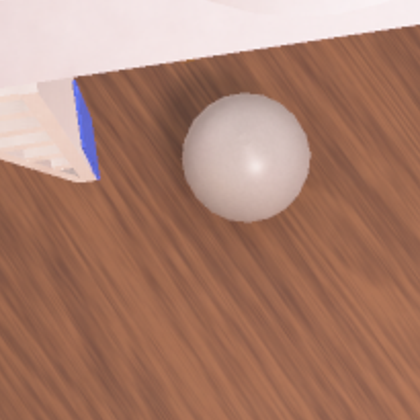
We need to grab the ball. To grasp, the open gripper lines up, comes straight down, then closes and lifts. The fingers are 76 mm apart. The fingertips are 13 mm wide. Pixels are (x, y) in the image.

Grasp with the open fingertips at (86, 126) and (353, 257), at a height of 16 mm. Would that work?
Yes.
